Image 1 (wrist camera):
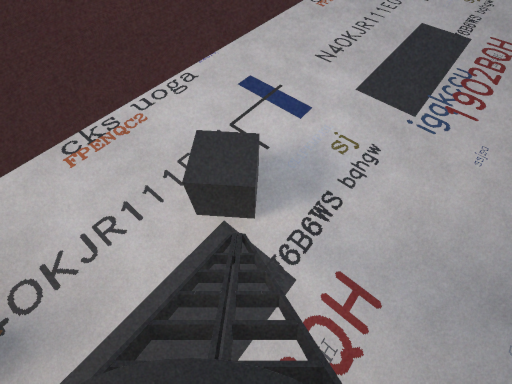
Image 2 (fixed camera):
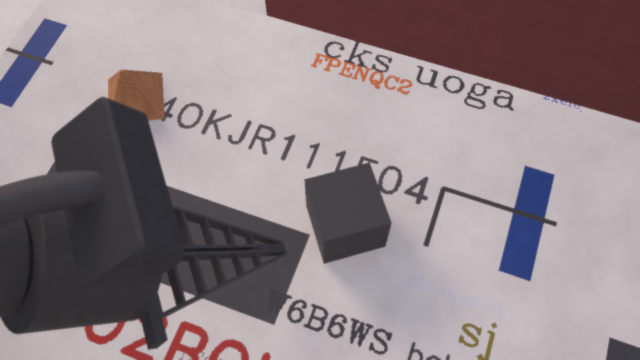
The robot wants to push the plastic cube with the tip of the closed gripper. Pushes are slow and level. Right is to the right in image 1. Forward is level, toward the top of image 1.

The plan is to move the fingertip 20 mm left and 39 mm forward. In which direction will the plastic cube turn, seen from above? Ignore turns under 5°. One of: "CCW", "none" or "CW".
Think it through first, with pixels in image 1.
The push goes from [237, 236] to [210, 182].
In image 1, it goes mostly up.
The center of mass is at [226, 176].
The push's line passes left of the center of mass.
Pushing up, left of the center of mass, turns it clockwise.
Answer: CW

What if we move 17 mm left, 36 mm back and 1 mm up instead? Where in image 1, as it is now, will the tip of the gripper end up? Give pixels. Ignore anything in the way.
[202, 301]

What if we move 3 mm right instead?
[241, 236]

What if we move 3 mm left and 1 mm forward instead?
[231, 235]

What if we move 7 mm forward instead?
[237, 226]

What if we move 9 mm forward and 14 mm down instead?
[239, 232]

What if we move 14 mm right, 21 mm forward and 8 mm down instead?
[260, 212]
